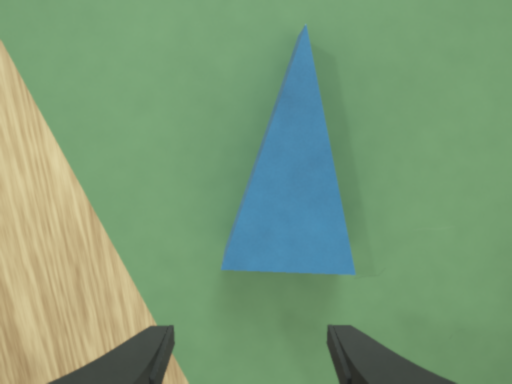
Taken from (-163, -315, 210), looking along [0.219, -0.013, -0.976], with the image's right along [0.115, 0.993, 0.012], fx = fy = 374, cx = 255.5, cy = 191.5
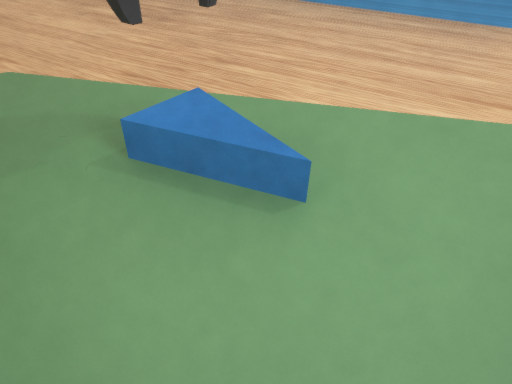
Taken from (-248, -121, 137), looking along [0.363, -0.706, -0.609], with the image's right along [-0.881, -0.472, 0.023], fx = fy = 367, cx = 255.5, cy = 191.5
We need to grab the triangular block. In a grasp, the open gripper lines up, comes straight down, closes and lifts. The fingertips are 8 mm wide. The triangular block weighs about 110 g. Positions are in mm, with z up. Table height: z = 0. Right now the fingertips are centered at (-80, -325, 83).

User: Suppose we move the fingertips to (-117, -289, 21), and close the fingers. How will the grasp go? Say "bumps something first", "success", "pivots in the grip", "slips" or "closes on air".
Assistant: bumps something first

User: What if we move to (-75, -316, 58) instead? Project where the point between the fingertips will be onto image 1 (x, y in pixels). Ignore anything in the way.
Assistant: (270, 309)

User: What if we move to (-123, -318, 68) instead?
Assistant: (255, 211)
